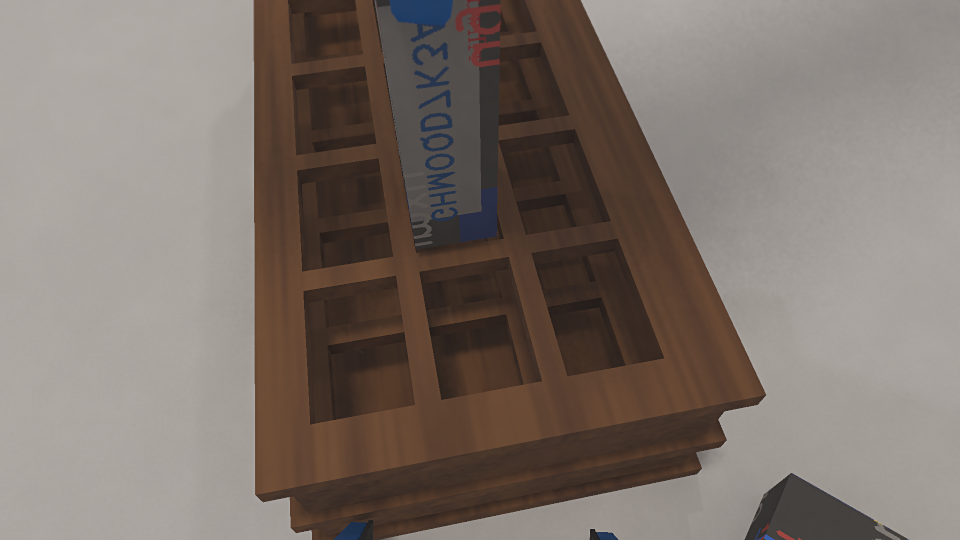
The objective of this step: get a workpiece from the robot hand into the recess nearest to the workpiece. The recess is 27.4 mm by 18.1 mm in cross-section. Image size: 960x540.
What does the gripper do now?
Move the workpiece 2.4 mm away from the viewer. Then guide it straight in.

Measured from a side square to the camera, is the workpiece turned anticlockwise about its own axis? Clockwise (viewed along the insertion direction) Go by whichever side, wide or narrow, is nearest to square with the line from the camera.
Yes
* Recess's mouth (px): [449, 194]
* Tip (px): [446, 195]
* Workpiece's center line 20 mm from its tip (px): [440, 124]
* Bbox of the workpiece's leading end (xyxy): [399, 145, 496, 250]
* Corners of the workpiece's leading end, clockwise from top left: [399, 156], [472, 145], [496, 237], [416, 250]
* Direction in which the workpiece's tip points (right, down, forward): [0.01, 0.55, 0.83]

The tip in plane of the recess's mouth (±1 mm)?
No
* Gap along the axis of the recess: 2.8 mm
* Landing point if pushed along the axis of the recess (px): [446, 203]
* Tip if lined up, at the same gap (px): [448, 186]
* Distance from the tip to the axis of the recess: 2.5 mm
